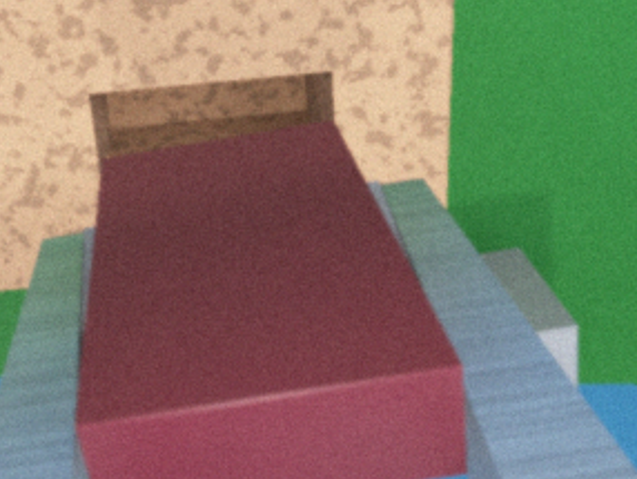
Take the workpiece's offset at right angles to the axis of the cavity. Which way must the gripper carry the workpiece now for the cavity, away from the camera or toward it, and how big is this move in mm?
Away from the camera, 2.6 mm.
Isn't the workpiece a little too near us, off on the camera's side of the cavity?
Yes
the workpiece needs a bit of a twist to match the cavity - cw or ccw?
cw
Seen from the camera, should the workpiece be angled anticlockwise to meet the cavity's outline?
No
